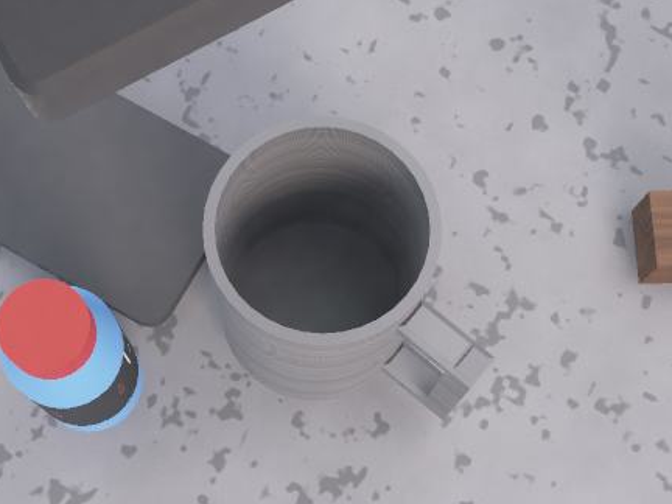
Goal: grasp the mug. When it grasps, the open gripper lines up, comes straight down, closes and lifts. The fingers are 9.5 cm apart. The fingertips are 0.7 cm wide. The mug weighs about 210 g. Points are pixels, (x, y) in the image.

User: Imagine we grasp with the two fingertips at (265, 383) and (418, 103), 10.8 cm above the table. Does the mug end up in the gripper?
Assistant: No
